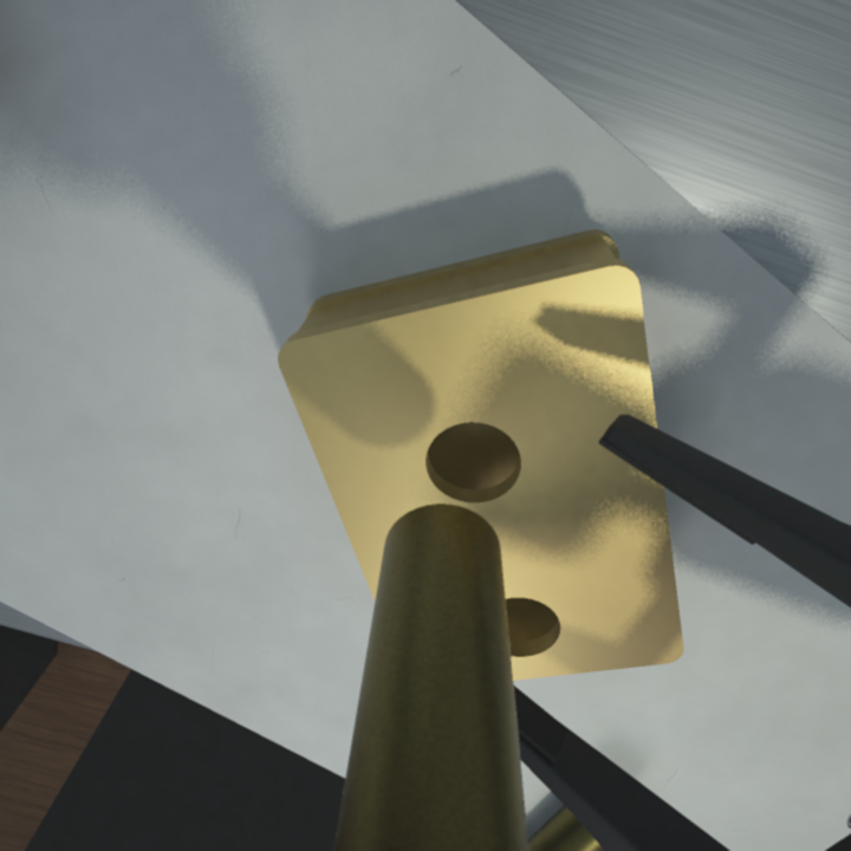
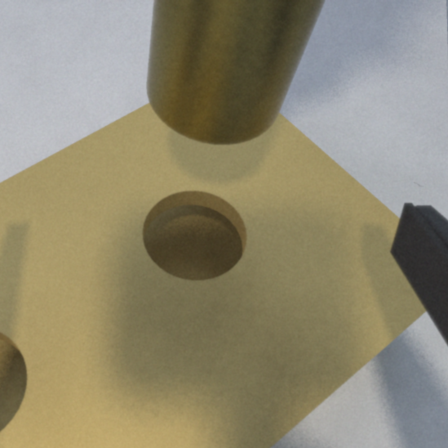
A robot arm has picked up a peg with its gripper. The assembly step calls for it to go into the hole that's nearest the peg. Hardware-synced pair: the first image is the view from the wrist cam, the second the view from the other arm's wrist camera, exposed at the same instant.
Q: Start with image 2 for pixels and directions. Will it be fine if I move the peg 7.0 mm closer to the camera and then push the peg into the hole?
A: No. Swing the peg's rear end 4° left, pivoting on its tip. Then make that move, and slide it straight in.
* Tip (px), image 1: (442, 553)
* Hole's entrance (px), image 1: (473, 463)
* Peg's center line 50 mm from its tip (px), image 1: (435, 732)
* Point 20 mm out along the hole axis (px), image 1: (471, 503)
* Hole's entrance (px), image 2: (194, 233)
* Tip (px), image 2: (214, 91)
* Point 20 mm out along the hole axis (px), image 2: (201, 190)
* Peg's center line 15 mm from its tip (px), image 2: (228, 30)
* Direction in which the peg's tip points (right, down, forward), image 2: [-0.10, 0.47, 0.88]
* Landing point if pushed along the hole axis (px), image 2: (196, 212)
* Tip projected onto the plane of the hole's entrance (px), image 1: (452, 453)

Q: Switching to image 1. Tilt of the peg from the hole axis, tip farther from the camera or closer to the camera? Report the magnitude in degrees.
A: Farther, 3°

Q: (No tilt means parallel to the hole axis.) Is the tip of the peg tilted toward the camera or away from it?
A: away

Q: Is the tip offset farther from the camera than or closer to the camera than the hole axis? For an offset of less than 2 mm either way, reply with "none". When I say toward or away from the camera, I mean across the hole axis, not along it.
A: Closer

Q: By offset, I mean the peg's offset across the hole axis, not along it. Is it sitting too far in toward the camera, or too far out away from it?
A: Too far in toward the camera
